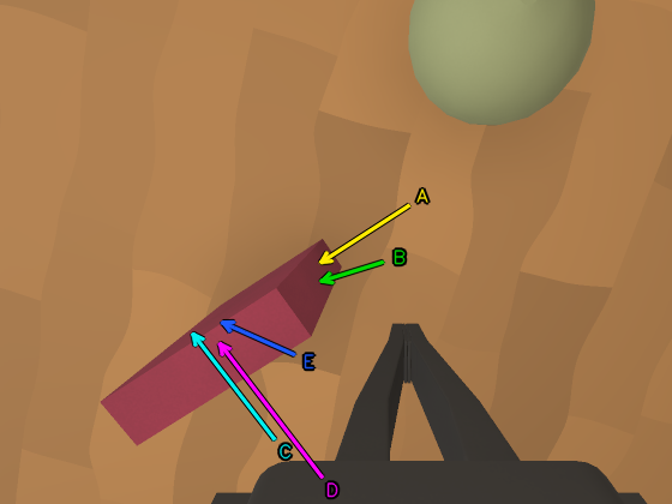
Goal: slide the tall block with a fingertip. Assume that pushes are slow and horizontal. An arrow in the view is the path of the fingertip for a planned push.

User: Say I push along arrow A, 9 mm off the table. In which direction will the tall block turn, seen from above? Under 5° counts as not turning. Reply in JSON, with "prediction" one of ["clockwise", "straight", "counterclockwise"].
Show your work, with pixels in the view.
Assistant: The push goes from (408, 205) to (321, 262).
In the view, it goes mostly left.
The center of mass is at (252, 316). Projected to the push's height, it's at (275, 291).
The push's line passes through the center of mass.
Pushing left, through the center of mass, slides it with almost no turn.
Answer: {"prediction": "straight"}
